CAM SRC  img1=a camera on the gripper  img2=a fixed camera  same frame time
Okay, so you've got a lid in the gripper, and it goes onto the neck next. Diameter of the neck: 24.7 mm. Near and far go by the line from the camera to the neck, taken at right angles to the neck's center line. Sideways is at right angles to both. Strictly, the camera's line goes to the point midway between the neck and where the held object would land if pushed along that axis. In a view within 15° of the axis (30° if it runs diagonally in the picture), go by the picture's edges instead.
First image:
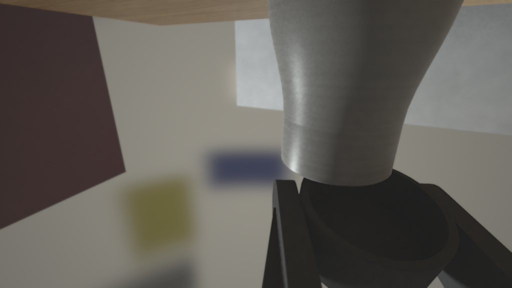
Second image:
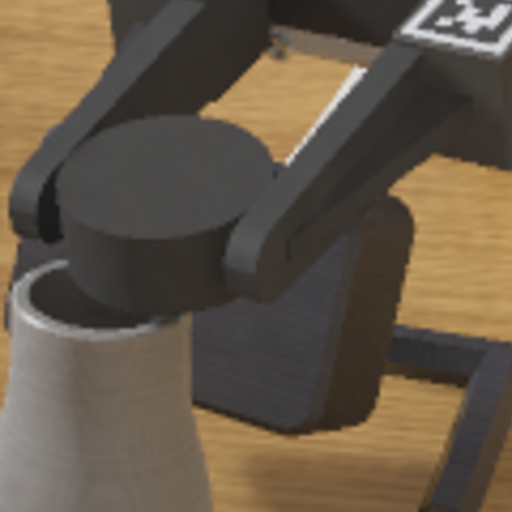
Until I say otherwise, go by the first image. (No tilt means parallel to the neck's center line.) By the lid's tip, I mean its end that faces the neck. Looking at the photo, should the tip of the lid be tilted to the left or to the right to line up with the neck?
To the left.
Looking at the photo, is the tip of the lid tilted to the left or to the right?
To the right.
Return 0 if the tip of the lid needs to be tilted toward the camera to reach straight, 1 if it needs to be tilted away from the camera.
1
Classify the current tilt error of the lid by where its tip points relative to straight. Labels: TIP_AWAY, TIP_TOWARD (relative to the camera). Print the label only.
TIP_TOWARD
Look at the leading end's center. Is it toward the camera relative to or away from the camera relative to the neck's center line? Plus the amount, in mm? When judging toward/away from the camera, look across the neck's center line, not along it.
Toward, 6.3 mm
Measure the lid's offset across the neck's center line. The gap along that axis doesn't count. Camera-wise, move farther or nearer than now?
Farther
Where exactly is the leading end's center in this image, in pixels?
(372, 199)
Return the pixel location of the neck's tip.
(332, 160)
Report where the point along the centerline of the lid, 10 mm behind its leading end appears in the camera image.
(358, 230)
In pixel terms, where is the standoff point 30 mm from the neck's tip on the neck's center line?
(320, 256)
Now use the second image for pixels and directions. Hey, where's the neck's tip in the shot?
(101, 295)
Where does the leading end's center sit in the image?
(174, 251)
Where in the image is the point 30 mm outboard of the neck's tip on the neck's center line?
(106, 95)
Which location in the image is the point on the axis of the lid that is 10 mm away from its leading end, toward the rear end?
(166, 192)
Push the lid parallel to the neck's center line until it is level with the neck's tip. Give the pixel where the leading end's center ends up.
(173, 280)
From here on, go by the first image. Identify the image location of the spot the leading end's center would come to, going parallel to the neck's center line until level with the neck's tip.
(376, 181)
